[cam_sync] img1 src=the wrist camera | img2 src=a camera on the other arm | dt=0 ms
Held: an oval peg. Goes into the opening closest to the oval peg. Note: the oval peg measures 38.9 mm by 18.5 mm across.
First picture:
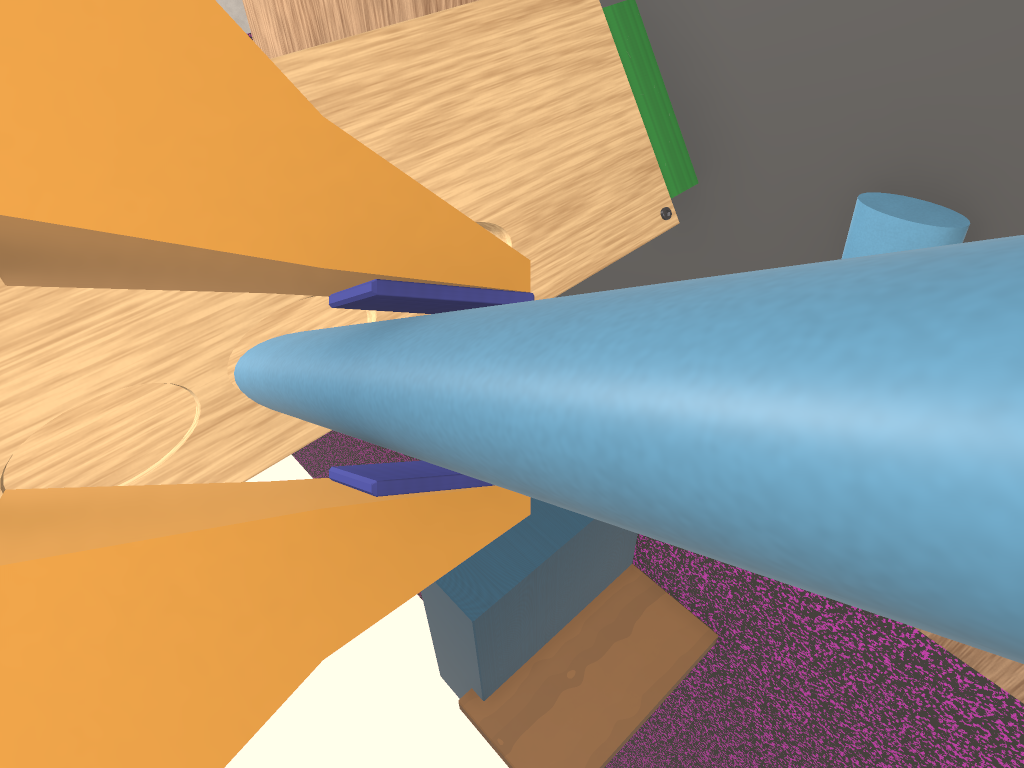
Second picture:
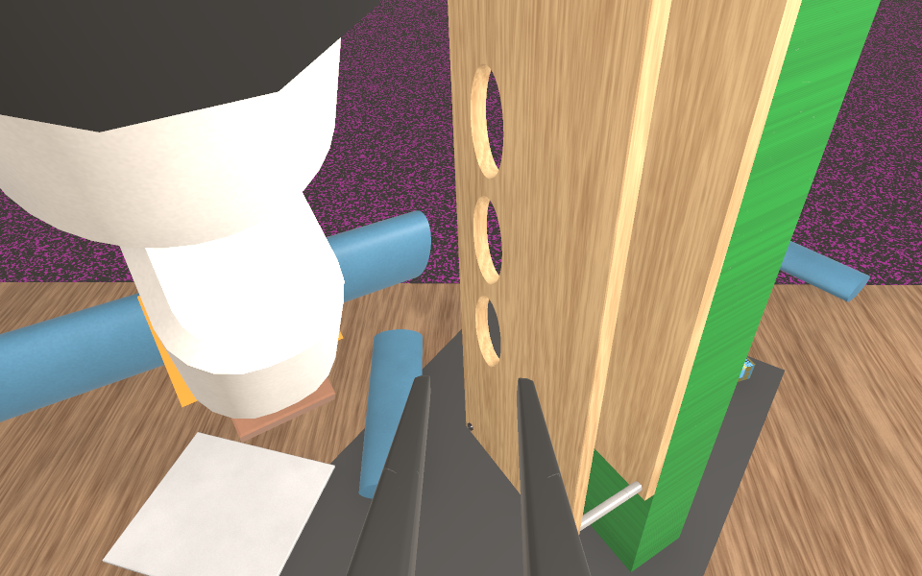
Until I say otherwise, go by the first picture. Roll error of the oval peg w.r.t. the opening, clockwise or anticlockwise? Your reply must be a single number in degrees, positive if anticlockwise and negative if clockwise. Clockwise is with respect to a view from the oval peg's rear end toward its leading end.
-29

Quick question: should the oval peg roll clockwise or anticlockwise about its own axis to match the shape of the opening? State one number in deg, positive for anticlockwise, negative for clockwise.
29

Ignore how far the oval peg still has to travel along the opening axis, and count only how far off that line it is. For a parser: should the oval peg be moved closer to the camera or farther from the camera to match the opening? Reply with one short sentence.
It should be moved farther from the camera.

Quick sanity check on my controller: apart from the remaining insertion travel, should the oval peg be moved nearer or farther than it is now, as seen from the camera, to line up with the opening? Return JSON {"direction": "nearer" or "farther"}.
{"direction": "farther"}

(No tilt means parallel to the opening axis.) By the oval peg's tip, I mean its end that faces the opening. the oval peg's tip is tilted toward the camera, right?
no

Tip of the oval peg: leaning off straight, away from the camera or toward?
Away

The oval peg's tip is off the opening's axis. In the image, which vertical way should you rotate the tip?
Down

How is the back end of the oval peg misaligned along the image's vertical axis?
Tilted down
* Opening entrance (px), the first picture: (306, 341)
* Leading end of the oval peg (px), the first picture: (333, 374)
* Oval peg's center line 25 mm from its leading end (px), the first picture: (372, 377)
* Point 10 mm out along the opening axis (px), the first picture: (318, 339)
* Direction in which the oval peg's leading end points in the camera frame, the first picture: [-0.50, -0.03, 0.86]
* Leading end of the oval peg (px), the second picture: (414, 245)
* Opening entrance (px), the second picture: (487, 242)
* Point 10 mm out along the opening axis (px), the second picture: (465, 251)
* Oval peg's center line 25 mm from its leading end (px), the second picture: (351, 266)
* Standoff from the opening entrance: 27.6 mm
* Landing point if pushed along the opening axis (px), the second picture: (478, 221)
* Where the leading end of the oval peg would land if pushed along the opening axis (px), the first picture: (296, 375)
